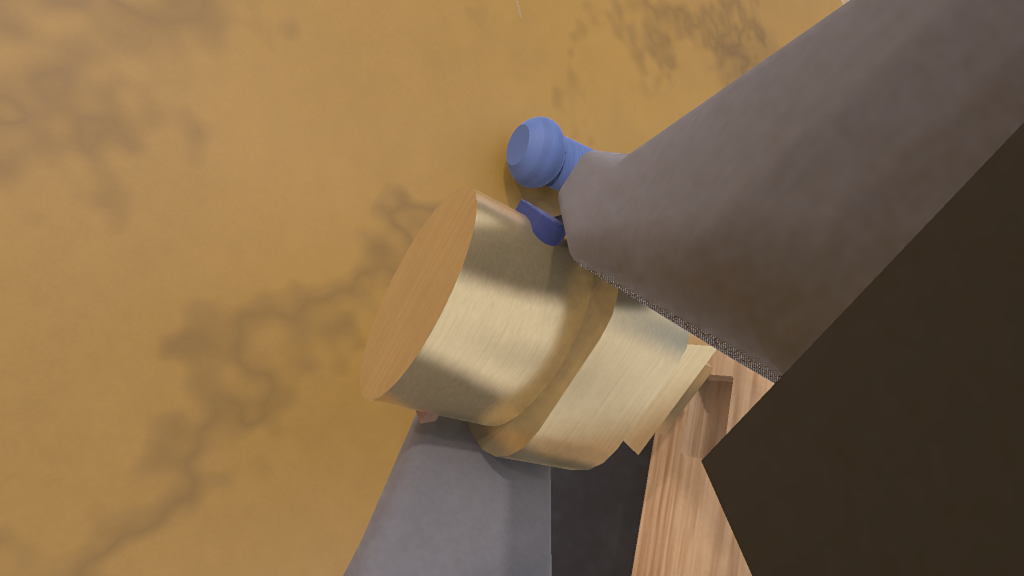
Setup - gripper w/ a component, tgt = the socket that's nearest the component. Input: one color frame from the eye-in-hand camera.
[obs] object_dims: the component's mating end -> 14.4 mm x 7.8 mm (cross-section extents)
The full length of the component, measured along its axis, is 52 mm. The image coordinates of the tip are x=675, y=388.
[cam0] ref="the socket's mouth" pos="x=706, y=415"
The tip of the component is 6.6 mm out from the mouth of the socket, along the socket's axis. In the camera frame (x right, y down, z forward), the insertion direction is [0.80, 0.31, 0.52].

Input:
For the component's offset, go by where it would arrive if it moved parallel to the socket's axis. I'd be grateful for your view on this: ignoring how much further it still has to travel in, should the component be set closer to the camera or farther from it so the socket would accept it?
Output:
closer
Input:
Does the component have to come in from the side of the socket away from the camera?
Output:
Yes
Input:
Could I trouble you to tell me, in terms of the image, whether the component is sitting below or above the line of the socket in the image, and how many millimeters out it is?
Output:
Above, 2.8 mm
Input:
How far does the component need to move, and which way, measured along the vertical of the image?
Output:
2.8 mm toward the bottom
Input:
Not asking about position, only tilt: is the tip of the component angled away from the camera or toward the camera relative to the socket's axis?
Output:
Away
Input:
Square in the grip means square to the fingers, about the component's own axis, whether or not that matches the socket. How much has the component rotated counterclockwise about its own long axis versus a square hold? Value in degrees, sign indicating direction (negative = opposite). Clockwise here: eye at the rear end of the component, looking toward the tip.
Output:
+6
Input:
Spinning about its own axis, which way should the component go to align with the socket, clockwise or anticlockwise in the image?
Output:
It should go anticlockwise.
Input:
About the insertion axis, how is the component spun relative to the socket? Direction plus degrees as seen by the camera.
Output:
CW 32°
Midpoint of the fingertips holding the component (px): x=554, y=338
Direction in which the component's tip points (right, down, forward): [0.78, 0.31, 0.55]
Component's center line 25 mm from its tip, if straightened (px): x=570, y=352
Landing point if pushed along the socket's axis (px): x=697, y=396
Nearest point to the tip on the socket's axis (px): x=683, y=408
